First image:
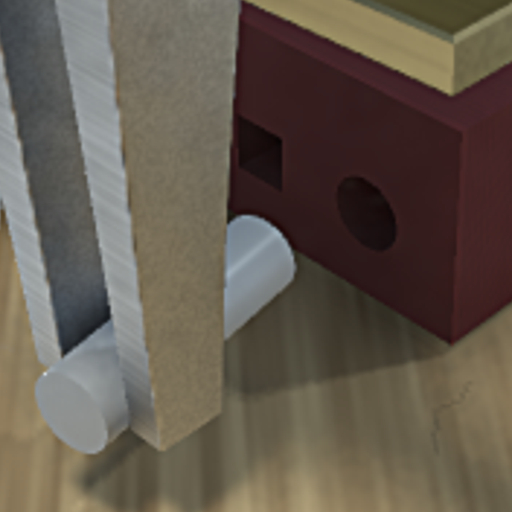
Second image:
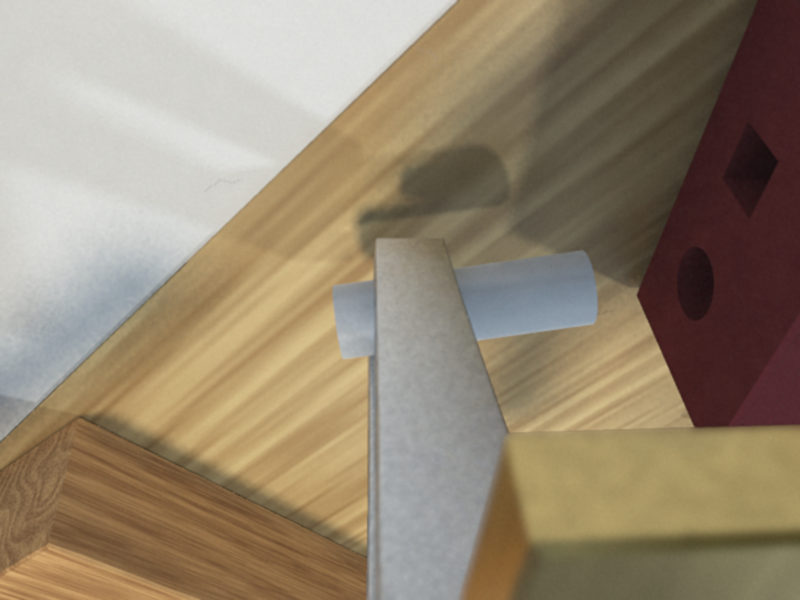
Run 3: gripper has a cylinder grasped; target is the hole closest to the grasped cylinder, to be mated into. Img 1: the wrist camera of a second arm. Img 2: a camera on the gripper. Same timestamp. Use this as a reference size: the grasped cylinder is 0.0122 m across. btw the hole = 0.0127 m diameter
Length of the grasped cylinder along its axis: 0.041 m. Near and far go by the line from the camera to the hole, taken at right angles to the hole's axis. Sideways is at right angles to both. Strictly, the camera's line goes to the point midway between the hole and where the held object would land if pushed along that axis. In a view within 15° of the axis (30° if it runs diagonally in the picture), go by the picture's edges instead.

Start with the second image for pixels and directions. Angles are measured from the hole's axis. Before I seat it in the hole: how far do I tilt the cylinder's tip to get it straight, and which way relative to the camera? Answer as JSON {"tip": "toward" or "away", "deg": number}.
{"tip": "away", "deg": 7}
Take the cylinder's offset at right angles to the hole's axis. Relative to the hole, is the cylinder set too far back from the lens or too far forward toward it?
Too far forward toward the lens, 3.4 mm.
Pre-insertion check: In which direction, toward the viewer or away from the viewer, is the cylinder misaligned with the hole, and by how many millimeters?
Toward the viewer, 3.4 mm
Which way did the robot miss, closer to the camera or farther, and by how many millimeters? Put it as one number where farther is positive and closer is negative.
-3.4 mm
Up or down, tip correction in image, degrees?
Down 8°
